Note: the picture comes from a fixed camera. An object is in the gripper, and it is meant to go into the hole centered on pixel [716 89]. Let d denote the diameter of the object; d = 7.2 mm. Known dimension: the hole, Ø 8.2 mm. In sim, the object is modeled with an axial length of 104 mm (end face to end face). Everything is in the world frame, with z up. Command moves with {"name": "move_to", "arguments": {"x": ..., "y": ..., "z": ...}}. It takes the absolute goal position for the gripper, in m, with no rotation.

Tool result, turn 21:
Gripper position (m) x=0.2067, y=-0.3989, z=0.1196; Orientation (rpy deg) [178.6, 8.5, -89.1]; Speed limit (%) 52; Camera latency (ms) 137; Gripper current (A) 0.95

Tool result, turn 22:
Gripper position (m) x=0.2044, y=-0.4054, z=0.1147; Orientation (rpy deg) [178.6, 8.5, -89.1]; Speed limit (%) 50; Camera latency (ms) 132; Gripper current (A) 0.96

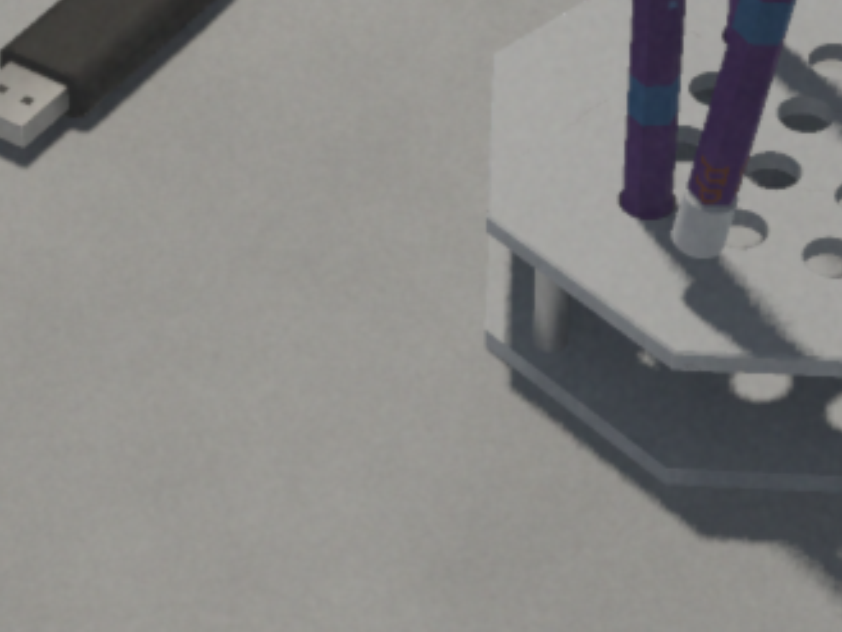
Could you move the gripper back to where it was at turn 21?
{"name": "move_to", "arguments": {"x": 0.2067, "y": -0.3989, "z": 0.1196}}
